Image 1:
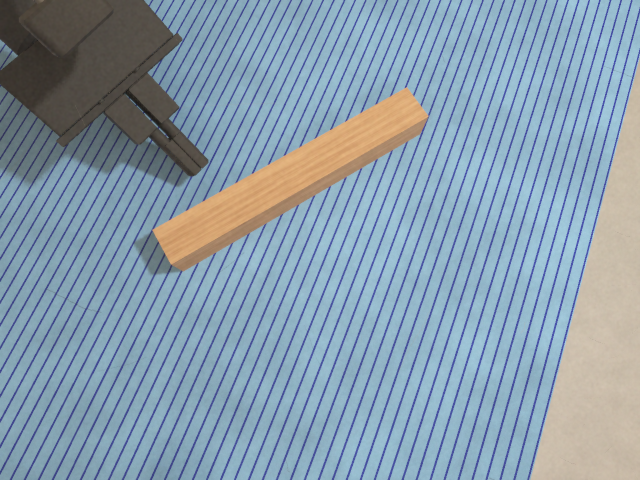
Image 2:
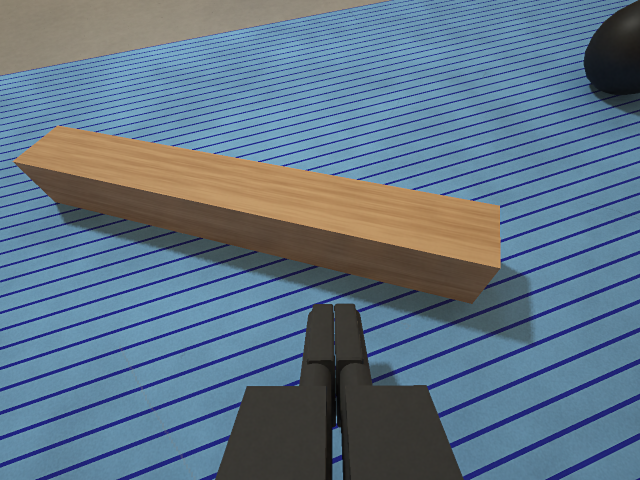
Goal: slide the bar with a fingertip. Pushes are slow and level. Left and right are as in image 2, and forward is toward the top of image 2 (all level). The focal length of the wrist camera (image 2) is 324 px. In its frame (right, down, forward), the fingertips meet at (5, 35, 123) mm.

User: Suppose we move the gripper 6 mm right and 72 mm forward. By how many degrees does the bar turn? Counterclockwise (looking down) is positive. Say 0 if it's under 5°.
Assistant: 19

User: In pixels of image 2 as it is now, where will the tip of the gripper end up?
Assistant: (342, 193)

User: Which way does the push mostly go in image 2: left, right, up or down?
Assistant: up

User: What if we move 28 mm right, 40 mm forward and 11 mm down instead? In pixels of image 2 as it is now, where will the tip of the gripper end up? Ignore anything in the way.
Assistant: (391, 257)

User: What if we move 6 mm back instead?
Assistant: (334, 349)
